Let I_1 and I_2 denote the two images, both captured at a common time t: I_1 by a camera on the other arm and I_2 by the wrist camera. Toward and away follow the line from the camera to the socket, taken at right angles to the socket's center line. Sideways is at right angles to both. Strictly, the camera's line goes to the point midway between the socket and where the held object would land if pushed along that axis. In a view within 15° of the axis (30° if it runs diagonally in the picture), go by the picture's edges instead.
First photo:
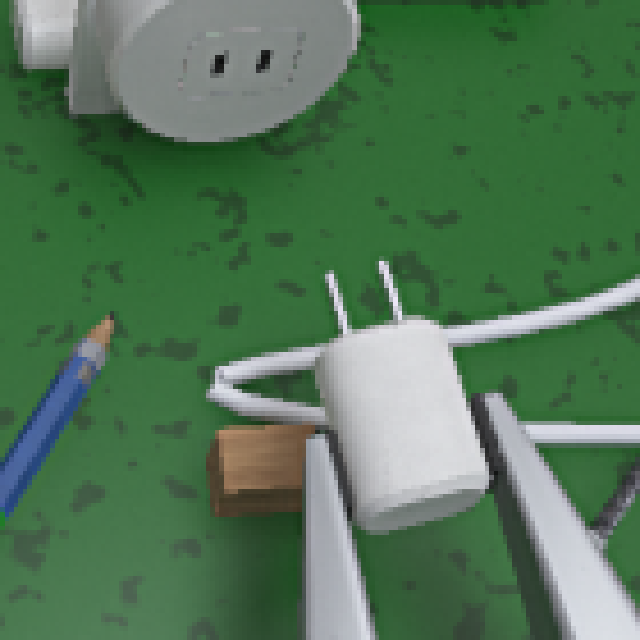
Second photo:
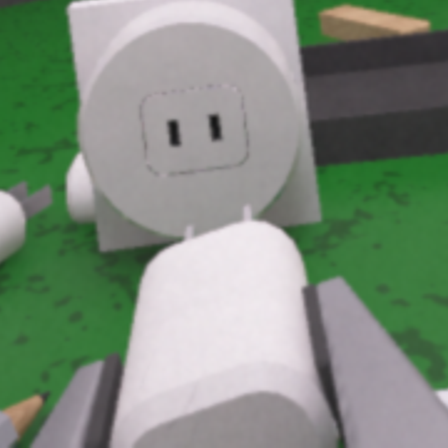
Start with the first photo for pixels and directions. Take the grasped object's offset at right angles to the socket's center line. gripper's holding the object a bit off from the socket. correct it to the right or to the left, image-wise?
to the left

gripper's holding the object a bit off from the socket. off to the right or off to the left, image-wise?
to the right

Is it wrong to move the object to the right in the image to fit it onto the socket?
Yes

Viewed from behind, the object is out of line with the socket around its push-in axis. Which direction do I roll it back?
Clockwise

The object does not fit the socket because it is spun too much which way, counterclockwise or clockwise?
counterclockwise

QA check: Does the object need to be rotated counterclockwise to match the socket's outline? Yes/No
No
